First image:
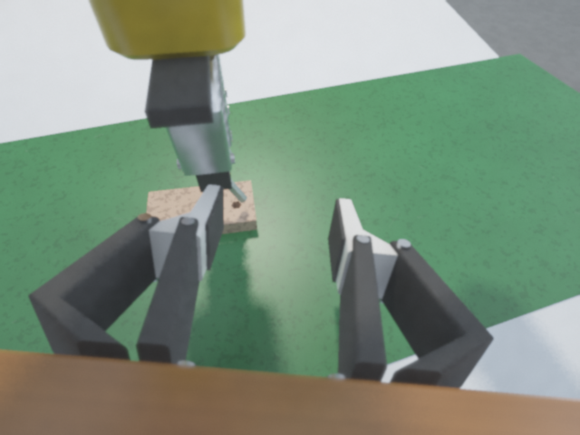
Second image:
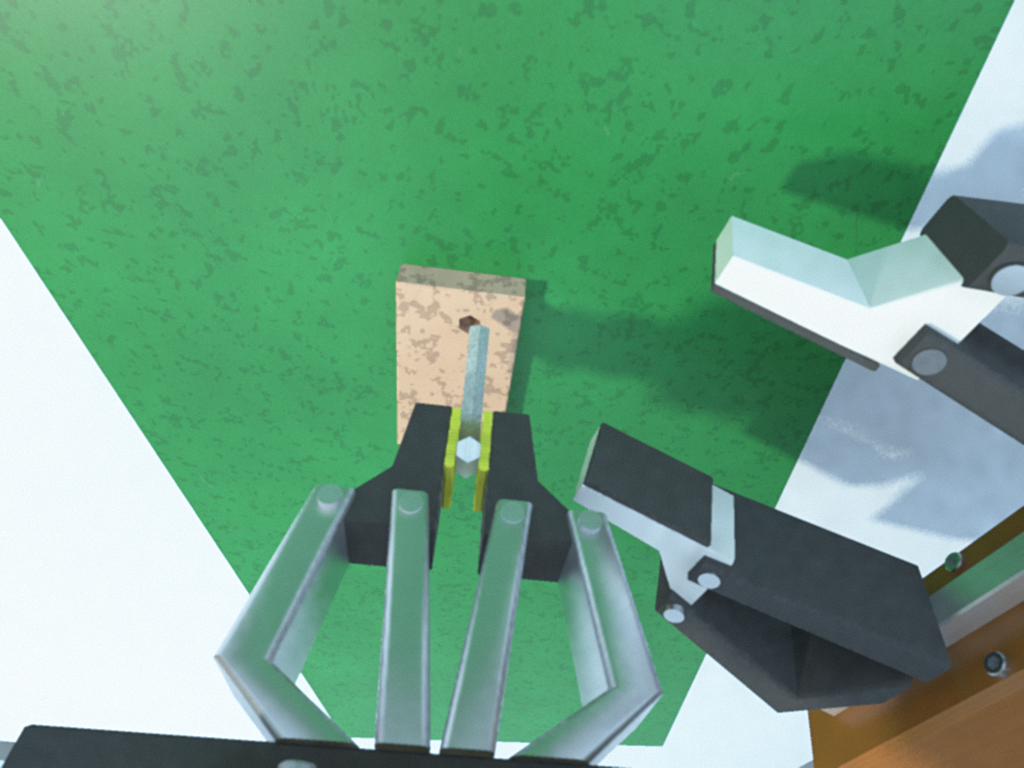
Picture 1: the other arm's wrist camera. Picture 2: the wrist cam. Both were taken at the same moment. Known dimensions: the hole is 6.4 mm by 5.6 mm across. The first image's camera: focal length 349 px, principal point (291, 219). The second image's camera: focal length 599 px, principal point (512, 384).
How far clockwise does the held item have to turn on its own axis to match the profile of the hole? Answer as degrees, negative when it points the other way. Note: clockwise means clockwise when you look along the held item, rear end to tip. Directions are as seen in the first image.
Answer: 0
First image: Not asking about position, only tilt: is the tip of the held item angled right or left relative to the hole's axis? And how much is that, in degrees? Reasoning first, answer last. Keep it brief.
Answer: Tip at (243, 199)
10 mm back along its center line: (234, 189)
If it were straight, that would be at (241, 187)
The difference has a component of 7.7 px left
At about 1.84 px/mm, that's 7.7 / 1.84 = 4.2 mm
Its rear end leans asin(4.2 / 10) = 25° that way, so its tip points right
Answer: right, 25 deg
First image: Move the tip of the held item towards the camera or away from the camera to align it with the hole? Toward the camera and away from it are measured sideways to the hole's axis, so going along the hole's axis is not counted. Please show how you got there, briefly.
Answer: The first image: tip at (243, 199), hole at (236, 204)
The second image: tip at (479, 328), hole at (469, 324)
Let g be the gap along the axis, d the offset away from the first image's camera, and s the offset to the right in the first image
s ≈ 4.6 mm
In the first image it looks 2.5 mm out along the axis: 0.66 g + 0.75 d - 0.01 s = 2.5
In the second image it looks 2.7 mm across the axis (right is positive): -1.0 d - 0.06 s = 2.7
Solving: g = 7.2 mm, d = -3.0 mm
Answer: away
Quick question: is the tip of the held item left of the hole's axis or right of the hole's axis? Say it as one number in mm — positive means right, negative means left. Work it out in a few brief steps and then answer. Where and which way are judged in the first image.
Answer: Tip at (243, 199), hole at (236, 204)
Gap along the axis ≈ 7.2 mm
Pushed straight in, it lands at (244, 207)
Its miss has a component of 7.9 px right
Scale that way ≈ 1.71 px/mm
Offset = 7.9 / 1.71 = 4.6 mm
Answer: 4.6
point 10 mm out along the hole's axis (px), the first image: (234, 193)
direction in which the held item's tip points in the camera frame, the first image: [0.40, 0.50, 0.77]
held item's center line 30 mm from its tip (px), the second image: (468, 444)
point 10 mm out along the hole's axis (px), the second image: (466, 349)
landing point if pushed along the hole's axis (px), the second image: (481, 311)
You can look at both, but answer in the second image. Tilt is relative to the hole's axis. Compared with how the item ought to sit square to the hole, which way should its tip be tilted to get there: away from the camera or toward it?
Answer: Away from the camera
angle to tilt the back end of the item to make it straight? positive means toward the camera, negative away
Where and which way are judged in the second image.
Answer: +25°
